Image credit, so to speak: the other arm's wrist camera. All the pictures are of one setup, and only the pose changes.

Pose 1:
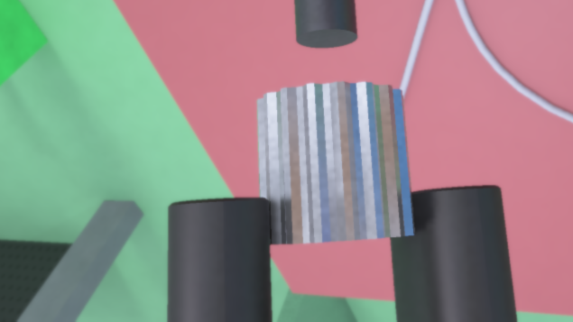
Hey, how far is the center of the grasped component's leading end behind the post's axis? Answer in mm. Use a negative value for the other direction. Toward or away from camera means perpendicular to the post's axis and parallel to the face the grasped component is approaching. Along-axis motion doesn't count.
0.0
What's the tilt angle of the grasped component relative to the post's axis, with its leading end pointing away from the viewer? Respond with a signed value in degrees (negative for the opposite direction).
0.0

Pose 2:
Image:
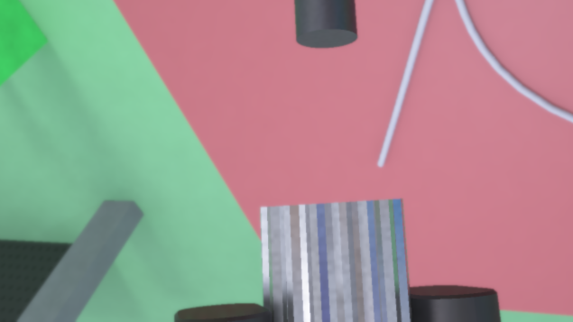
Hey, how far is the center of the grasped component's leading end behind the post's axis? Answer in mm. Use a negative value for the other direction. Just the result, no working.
5.6
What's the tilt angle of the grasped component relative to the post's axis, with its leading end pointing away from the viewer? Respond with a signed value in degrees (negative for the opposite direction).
-2.2

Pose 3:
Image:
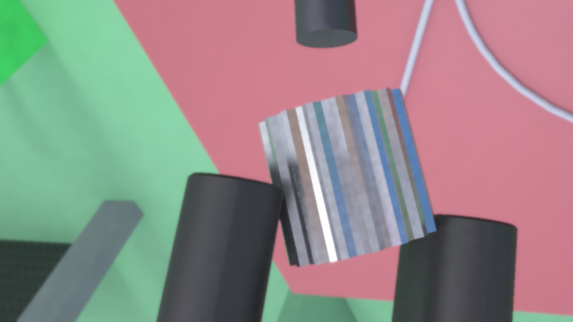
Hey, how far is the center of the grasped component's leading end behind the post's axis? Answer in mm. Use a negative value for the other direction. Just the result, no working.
-0.1
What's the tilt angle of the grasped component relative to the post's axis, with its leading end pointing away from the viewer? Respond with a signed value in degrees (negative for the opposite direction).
-3.5

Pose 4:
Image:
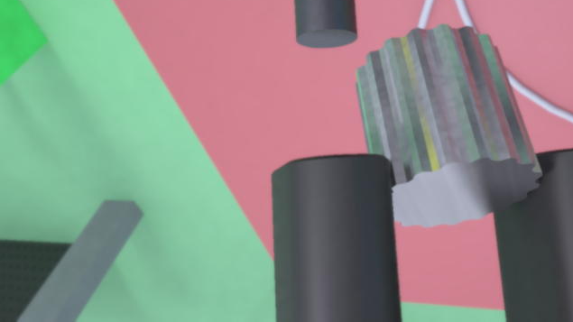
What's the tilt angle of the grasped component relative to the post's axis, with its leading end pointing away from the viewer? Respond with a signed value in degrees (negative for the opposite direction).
19.7

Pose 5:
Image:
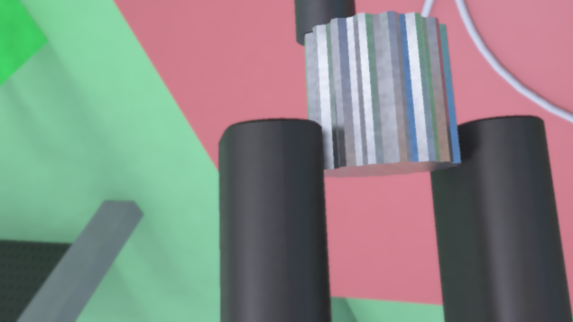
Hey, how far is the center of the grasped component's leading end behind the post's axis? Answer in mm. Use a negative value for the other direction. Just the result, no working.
-0.2
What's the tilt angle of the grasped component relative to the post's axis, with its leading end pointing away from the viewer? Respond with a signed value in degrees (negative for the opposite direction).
0.0

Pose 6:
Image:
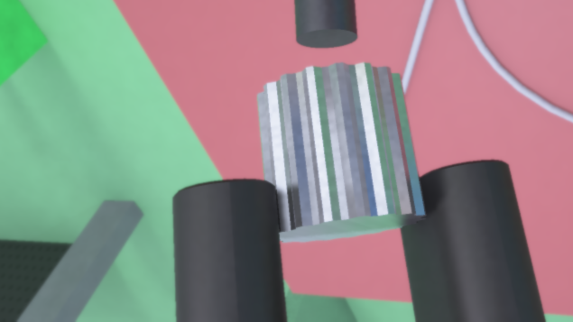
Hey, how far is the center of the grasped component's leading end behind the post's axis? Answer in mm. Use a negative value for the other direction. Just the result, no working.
-0.1
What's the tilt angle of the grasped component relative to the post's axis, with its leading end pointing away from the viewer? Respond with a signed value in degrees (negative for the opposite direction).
7.1
